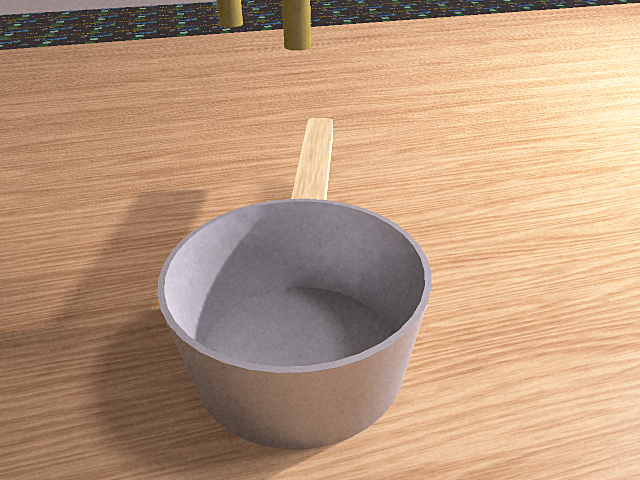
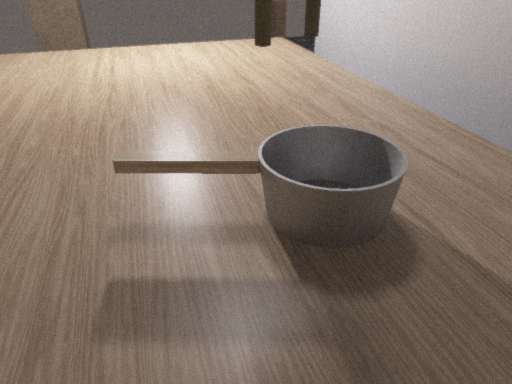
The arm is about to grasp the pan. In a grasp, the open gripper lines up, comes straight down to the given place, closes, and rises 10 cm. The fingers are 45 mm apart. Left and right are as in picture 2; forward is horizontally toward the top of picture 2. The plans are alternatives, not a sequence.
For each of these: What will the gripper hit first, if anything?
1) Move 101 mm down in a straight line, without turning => Nothing
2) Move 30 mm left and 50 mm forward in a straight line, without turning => Nothing
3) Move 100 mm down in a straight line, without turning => Nothing
